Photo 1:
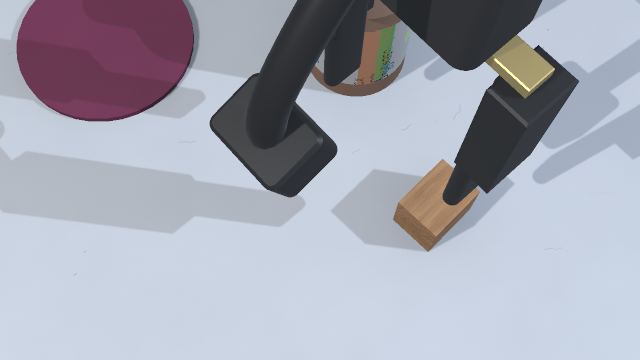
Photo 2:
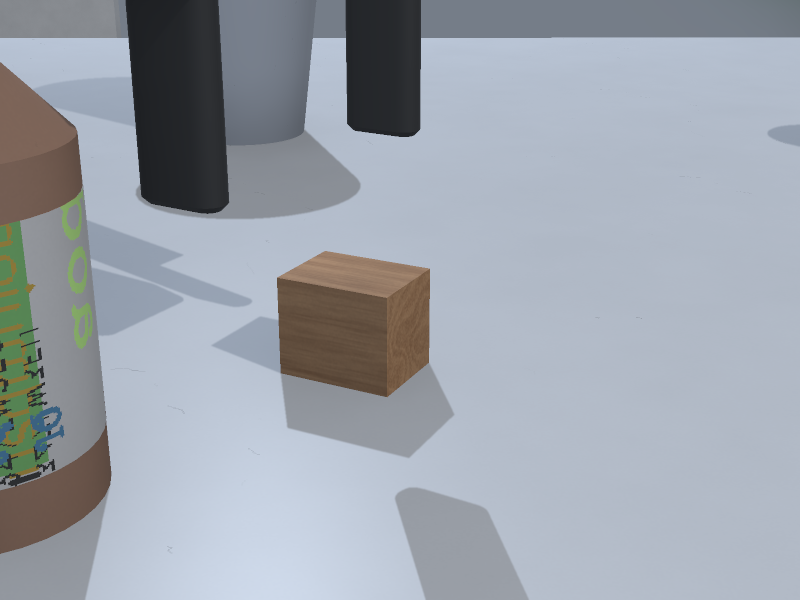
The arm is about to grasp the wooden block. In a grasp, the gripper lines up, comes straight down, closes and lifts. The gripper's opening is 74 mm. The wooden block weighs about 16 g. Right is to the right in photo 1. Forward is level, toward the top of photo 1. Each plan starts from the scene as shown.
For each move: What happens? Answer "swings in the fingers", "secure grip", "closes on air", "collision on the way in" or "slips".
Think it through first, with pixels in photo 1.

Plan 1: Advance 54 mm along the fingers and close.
Open fingertips: (343, 123) and (437, 218)
Their height above the table: 14 mm
Way in: a finger hits the wooden block at (433, 225).
Answer: collision on the way in

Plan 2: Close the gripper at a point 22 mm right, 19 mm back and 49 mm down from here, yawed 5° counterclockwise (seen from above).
Open fingertips: (380, 156) and (487, 246)
Their height above the table: 19 mm
Way in: clear.
The fingers overlap it by 11 mm from their tips.
Width at the pads: 26 mm
Once gripped, the pads press on it head-on.
Weight: about 16 g
Center of mass: (435, 206), 0 mm horizontally from the middle of where it's gripped
The pads can hold that.
Answer: secure grip

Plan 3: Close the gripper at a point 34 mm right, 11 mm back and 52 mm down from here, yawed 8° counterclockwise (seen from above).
Open fingertips: (400, 147) and (509, 231)
Their height above the table: 15 mm
Way in: clear.
The fingers overlap it by 14 mm from their tips.
Width at the pads: 26 mm
Once gripped, the pads press on it head-on.
Weight: about 16 g
Center of mass: (435, 206), 12 mm horizontally from the middle of where it's gripped
The pads can hold that.
Answer: secure grip

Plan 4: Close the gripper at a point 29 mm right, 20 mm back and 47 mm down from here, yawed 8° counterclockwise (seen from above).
Open fingertips: (392, 158) and (503, 243)
Their height above the table: 21 mm
Way in: clear.
The fingers overlap it by 8 mm from their tips.
Width at the pads: 26 mm
Once gripped, the pads press on it head-on.
Weight: about 16 g
Center of mass: (435, 206), 4 mm horizontally from the middle of where it's gripped
The pads can hold that.
Answer: secure grip

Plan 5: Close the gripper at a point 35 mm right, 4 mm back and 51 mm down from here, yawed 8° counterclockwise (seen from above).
Open fingertips: (401, 135) and (510, 217)
Their height above the table: 17 mm
Way in: clear.
The fingers overlap it by 12 mm from their tips.
Width at the pads: 25 mm
Once gripped, the pads press on it head-on.
Weight: about 16 g
Center of mass: (435, 206), 15 mm horizontally from the middle of where it's gripped
The pads can hold that.
Answer: secure grip
